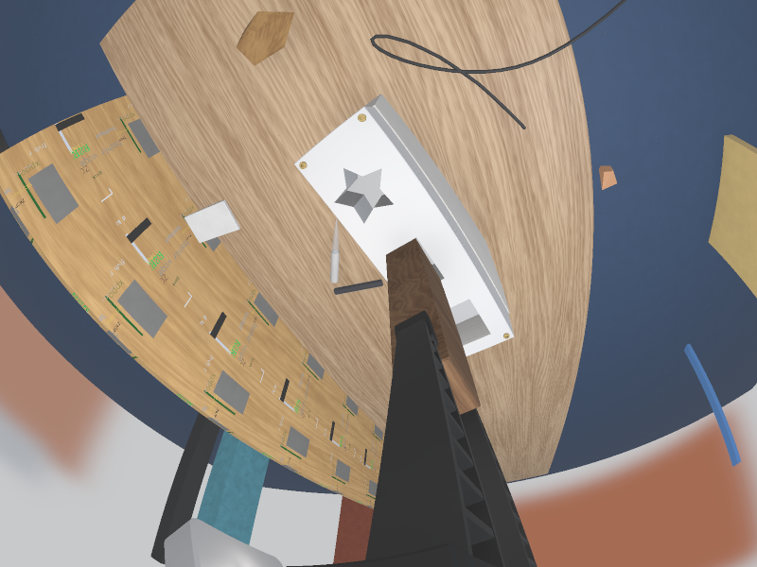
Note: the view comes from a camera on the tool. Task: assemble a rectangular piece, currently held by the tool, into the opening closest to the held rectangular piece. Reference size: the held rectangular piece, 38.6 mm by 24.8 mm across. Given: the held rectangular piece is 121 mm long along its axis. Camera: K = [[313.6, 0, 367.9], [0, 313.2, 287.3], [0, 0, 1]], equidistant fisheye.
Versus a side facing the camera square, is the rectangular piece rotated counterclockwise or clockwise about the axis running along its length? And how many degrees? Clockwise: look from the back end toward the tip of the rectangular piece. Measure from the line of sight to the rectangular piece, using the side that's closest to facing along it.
17° counterclockwise

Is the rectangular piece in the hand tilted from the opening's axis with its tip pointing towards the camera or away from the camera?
Away

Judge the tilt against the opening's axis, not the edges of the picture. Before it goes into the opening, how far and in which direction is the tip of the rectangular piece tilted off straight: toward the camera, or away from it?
3° away from the camera

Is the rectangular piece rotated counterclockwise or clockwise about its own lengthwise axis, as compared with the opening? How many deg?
4° clockwise

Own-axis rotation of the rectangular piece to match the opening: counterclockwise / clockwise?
Counterclockwise
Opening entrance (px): (416, 266)
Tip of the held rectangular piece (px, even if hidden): (413, 266)
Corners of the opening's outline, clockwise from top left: (387, 253), (416, 237), (444, 278), (416, 292)
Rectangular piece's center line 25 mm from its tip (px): (417, 283)
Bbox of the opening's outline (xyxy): [387, 237, 444, 292]
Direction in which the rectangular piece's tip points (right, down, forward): [0.02, -0.51, 0.86]
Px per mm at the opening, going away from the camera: 1.2
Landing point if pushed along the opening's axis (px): (414, 264)
